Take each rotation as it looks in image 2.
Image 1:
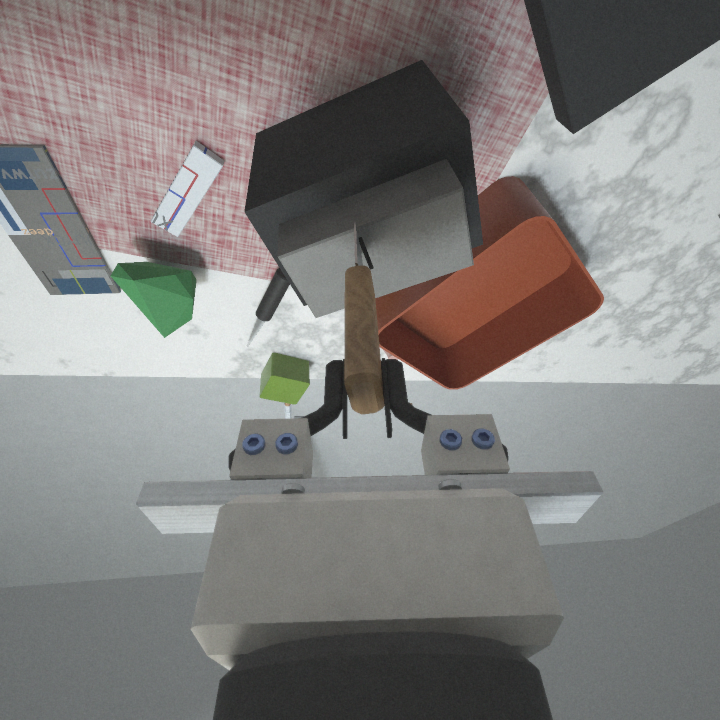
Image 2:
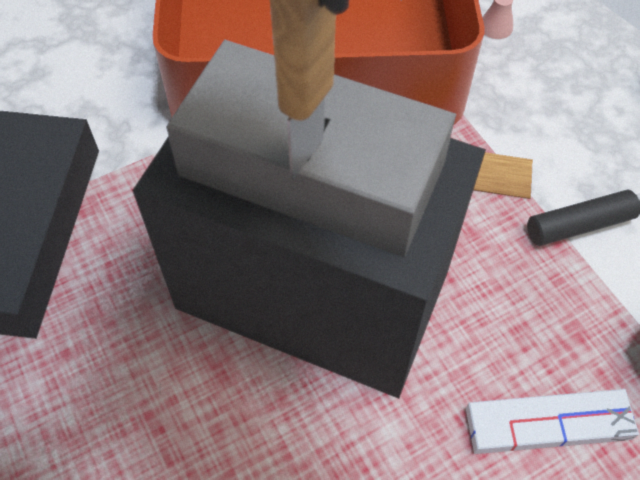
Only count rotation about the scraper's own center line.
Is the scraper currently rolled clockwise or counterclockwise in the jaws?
Counterclockwise
